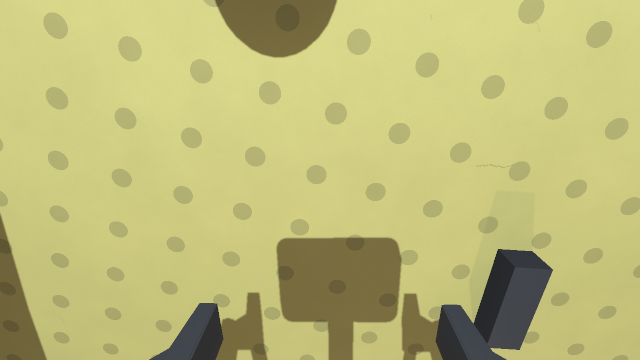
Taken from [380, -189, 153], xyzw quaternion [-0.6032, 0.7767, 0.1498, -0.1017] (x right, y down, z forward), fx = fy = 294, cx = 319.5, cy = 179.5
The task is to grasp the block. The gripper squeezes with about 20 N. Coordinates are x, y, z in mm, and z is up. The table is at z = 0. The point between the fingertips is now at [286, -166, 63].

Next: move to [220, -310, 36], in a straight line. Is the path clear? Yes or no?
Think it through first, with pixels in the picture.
Path of the gripper's tip: [328, 322] to [633, 328]
Height above the table: 63 mm to 36 mm
Nothing is in the way.
Answer: Yes

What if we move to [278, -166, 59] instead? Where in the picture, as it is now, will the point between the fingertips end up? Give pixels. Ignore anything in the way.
[333, 329]
